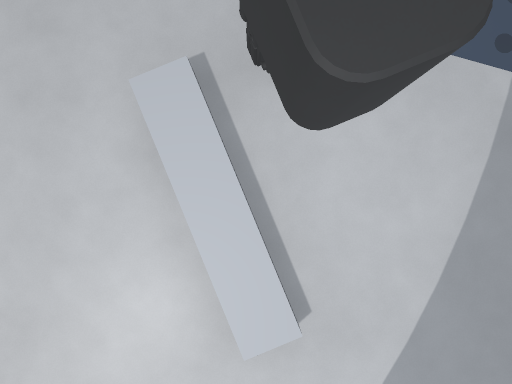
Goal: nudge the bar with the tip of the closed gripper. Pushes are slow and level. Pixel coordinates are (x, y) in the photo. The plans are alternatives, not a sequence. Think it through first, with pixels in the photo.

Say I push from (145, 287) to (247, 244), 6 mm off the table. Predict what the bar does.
Center of mass: (217, 206)
Looking along the push, its line passes 29 mm right of the center of mass.
Pushing on the right turns it counterclockwise.
Answer: It slides, and turns counterclockwise by about 25° (seen from above).

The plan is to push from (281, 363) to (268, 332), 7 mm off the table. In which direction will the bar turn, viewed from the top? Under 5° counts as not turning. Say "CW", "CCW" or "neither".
Center of mass: (217, 206)
The line of the push goes through the center of mass.
That leaves almost no lever to turn it.
Answer: neither

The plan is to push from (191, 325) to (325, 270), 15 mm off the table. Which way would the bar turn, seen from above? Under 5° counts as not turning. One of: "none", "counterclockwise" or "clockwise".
Center of mass: (217, 206)
Looking along the push, its line passes 60 mm right of the center of mass.
Pushing on the right turns it counterclockwise.
Answer: counterclockwise

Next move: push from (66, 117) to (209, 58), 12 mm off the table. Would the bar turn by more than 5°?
Center of mass: (217, 206)
Looking along the push, its line passes 86 mm left of the center of mass.
Pushing on the left turns it clockwise.
Answer: Yes

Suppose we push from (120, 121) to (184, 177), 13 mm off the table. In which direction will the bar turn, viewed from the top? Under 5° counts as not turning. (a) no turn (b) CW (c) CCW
Center of mass: (217, 206)
Looking along the push, its line passes 1 mm left of the center of mass.
The fingertip meets that side 64° from head-on, so it slides along it, and the force ends up left of the center of mass.
That turns it clockwise.
Answer: b
